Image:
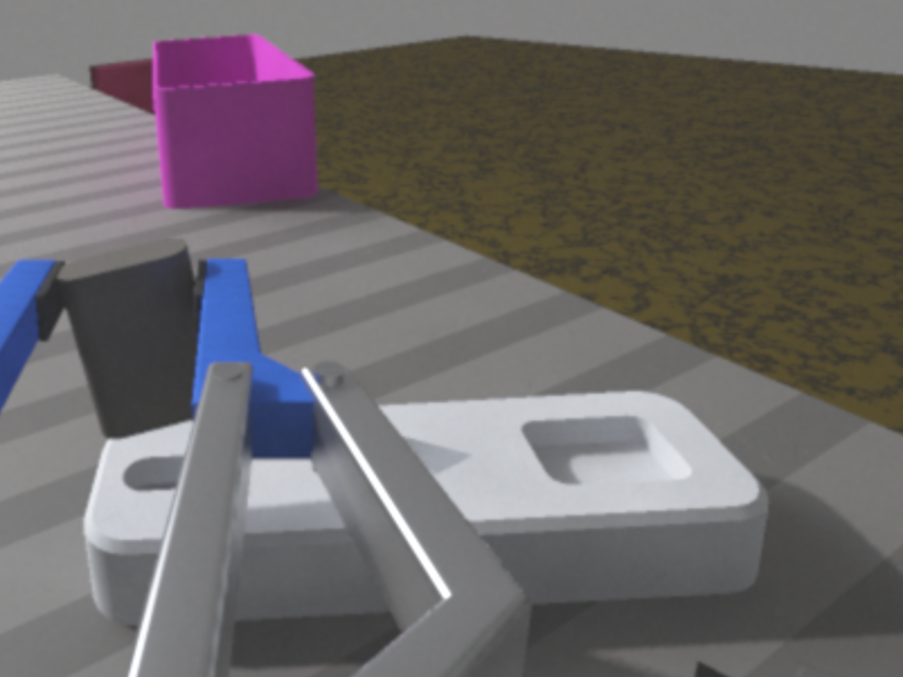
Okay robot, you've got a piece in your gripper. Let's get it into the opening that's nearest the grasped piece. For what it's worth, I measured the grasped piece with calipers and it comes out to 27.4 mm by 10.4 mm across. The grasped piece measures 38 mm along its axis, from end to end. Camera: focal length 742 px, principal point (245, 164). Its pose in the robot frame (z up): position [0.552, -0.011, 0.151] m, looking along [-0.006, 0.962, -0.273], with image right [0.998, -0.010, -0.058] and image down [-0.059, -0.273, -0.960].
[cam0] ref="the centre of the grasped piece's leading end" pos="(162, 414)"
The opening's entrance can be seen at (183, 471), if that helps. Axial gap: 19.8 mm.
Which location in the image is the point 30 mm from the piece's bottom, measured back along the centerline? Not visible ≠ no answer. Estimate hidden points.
(130, 293)
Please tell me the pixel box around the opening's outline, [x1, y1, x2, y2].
[122, 453, 244, 490]
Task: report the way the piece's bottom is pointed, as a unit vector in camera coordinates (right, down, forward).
[0.19, 0.94, 0.28]
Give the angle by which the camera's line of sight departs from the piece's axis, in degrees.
57°
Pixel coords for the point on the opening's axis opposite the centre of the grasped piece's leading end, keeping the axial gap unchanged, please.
(176, 398)
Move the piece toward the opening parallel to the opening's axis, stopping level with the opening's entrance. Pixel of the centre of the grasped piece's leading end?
(170, 489)
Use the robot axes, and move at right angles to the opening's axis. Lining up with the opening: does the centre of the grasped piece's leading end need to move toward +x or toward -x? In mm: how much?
+x, 2.7 mm
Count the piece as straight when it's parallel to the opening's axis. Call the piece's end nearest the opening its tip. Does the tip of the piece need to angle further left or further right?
Further left
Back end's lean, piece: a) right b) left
b
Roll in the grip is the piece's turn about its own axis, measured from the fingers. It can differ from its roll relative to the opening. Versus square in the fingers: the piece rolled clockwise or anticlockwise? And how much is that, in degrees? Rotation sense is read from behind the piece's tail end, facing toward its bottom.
anticlockwise, 9°
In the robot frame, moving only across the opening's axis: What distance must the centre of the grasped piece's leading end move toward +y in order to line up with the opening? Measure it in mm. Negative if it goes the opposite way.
5.9
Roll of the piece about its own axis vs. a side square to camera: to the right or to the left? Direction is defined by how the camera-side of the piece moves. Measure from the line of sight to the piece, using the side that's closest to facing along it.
left
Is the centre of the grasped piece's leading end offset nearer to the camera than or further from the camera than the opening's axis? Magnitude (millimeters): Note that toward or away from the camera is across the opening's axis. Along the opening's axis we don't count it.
nearer, 5.5 mm
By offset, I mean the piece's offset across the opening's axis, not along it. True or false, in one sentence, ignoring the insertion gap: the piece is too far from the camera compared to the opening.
False, it is not too far from the camera.
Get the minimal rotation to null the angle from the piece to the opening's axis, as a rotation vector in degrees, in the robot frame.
[-1, 8, 0]
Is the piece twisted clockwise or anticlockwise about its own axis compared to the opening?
anticlockwise
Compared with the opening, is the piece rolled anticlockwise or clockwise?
anticlockwise
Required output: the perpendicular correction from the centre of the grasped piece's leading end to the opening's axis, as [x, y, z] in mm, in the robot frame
[2.7, 5.9, 0.0]
